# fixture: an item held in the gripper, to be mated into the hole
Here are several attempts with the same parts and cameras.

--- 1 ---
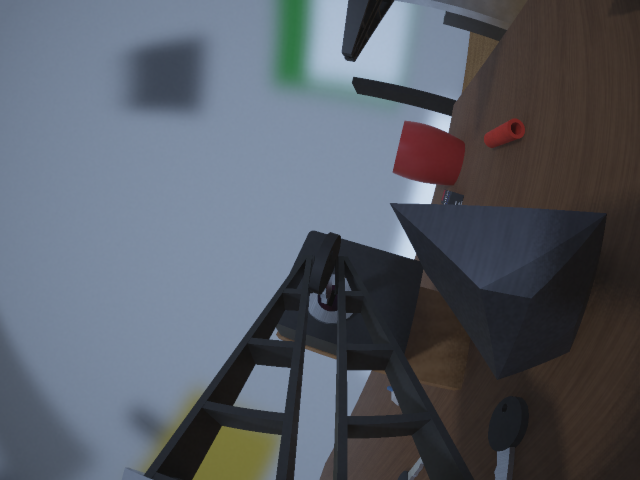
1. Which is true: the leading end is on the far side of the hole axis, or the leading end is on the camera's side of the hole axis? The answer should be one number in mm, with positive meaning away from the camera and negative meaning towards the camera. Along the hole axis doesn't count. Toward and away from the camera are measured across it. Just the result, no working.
-1.7
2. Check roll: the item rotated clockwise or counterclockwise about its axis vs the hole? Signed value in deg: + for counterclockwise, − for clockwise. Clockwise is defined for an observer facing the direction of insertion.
-1.8
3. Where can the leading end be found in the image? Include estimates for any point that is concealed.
(325,300)
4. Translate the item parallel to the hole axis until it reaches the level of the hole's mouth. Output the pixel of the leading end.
(325,300)
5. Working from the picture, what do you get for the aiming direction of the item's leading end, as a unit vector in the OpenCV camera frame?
[0.01, 0.58, 0.82]
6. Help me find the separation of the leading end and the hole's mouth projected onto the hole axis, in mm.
0.6

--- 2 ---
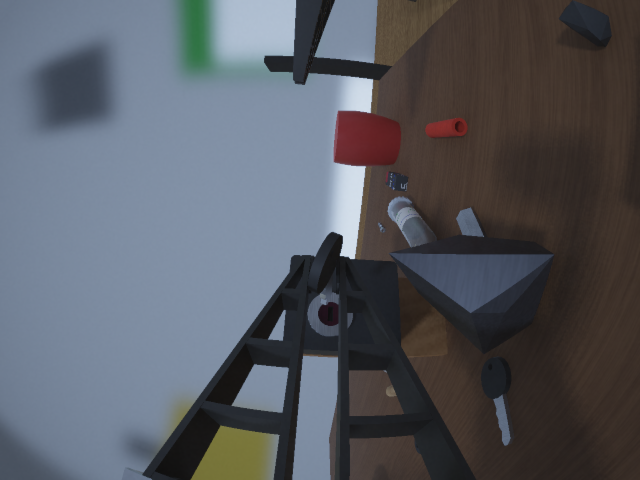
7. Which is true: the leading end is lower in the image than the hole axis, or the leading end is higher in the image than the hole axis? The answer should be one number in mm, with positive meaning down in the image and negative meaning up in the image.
-0.5
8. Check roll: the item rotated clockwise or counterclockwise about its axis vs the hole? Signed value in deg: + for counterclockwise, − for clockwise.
-23.0
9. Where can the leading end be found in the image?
(325,301)
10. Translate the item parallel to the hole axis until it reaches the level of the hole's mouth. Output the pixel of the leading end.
(322,312)
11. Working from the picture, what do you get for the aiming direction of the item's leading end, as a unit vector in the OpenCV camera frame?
[0.01, 0.60, 0.80]
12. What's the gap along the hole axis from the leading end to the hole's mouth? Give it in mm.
Hard to tell when looking along the axis: about 15 to 33 mm. A side view would help.

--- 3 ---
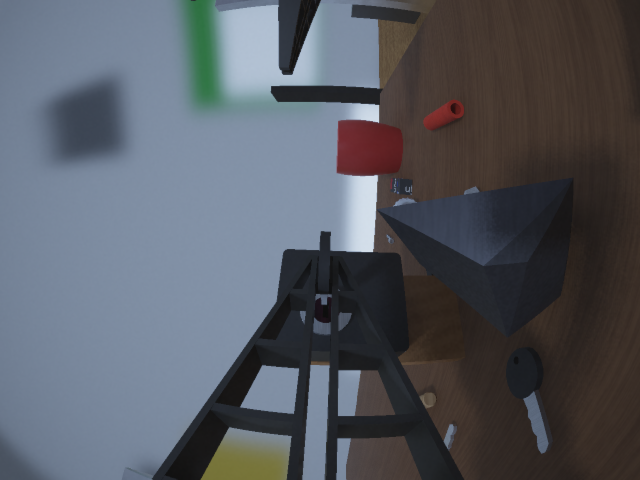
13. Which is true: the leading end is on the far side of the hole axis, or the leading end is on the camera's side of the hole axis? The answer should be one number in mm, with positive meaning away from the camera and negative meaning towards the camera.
2.3
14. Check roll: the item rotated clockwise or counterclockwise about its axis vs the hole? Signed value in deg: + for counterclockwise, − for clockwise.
0.0
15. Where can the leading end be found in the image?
(324,301)
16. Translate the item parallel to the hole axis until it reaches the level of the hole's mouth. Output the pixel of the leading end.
(324,305)
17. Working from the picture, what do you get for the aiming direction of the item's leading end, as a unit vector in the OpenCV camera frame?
[0.01, 0.60, 0.80]
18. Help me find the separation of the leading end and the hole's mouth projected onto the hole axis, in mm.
5.3

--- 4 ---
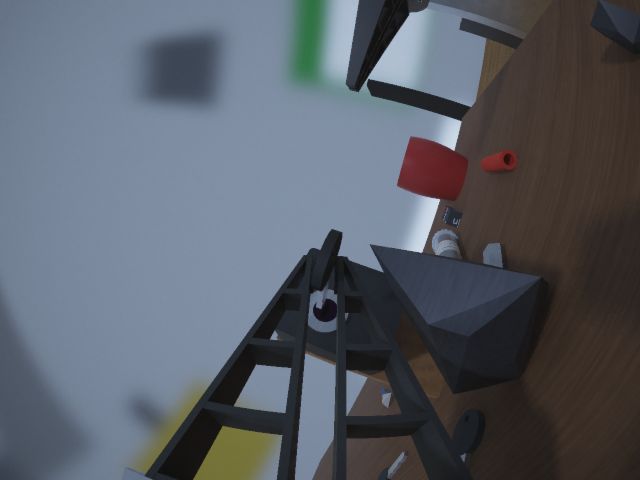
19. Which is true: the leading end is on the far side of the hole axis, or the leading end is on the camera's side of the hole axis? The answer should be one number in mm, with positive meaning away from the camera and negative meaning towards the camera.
-5.9
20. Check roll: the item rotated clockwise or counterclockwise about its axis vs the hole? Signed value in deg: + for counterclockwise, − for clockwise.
1.9
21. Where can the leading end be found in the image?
(320,305)
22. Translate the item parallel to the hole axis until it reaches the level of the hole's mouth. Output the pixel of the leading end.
(321,319)
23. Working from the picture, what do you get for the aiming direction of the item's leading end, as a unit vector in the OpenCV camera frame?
[-0.07, 0.66, 0.74]
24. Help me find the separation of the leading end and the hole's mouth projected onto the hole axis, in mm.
24.1

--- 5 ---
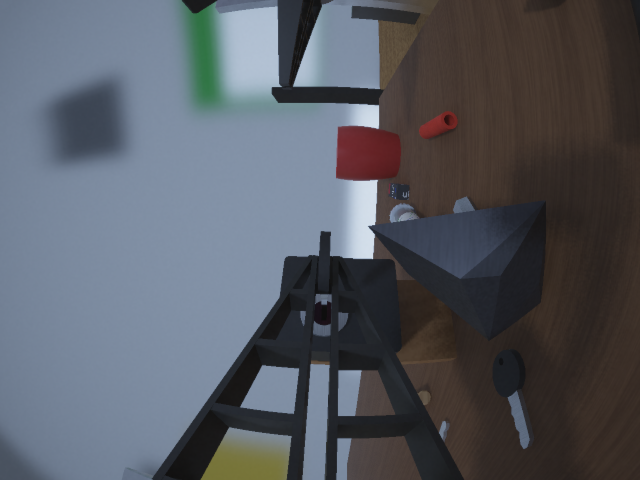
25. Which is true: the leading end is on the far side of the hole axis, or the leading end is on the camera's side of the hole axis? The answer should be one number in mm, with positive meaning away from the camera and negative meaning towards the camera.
0.0
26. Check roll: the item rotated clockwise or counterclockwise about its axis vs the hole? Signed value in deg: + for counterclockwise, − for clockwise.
0.0
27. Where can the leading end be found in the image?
(324,301)
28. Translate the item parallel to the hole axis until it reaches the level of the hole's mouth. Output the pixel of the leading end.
(324,312)
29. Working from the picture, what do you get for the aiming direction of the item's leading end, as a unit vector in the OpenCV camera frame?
[0.01, 0.60, 0.80]
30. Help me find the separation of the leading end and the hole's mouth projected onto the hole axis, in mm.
17.0

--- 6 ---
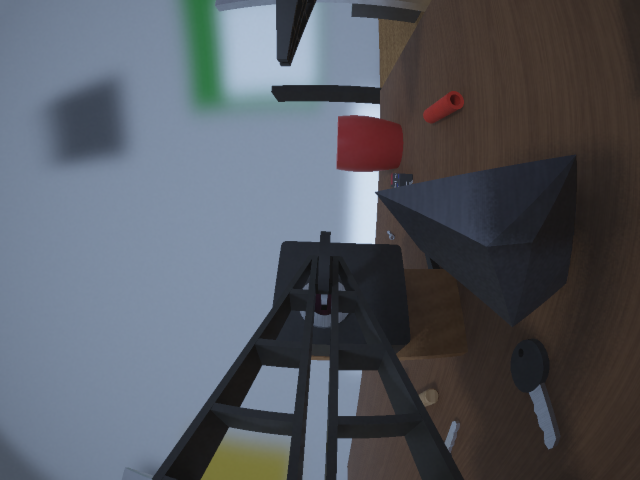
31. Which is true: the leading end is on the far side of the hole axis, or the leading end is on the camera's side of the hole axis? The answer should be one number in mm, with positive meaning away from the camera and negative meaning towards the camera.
-0.1
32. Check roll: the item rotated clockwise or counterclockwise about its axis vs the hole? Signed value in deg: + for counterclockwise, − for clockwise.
0.0
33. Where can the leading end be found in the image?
(324,301)
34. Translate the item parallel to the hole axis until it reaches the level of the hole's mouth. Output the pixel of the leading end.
(324,301)
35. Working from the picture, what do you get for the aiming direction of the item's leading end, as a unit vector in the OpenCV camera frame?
[0.01, 0.60, 0.80]
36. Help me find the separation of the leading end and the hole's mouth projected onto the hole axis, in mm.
0.2

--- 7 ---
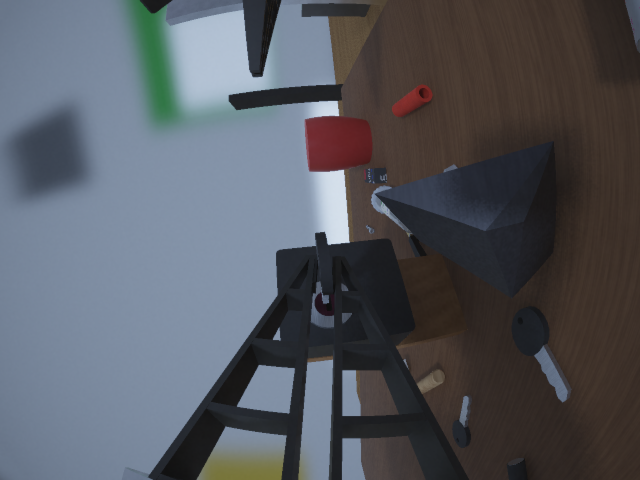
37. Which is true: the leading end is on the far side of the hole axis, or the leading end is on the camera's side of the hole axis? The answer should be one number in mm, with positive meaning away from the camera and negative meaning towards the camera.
-0.4
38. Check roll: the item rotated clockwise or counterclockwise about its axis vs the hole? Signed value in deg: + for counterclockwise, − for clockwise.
0.5
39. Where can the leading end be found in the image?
(325,300)
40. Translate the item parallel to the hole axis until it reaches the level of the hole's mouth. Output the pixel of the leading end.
(325,303)
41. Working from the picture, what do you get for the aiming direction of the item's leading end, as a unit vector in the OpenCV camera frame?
[0.03, 0.58, 0.82]
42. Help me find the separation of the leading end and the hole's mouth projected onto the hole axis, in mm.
4.4

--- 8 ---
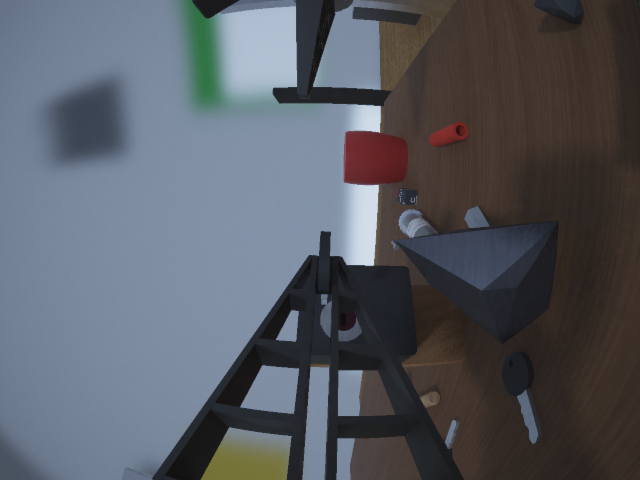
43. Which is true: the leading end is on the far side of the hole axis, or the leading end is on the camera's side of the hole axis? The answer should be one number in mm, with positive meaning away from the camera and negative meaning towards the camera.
0.0
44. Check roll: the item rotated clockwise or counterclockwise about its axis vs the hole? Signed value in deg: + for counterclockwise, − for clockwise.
0.0
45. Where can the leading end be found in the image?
(324,301)
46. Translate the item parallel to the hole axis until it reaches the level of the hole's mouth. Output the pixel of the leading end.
(324,316)
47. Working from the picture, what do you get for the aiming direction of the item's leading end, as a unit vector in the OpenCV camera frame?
[0.01, 0.60, 0.80]
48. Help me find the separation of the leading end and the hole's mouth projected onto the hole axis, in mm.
24.0
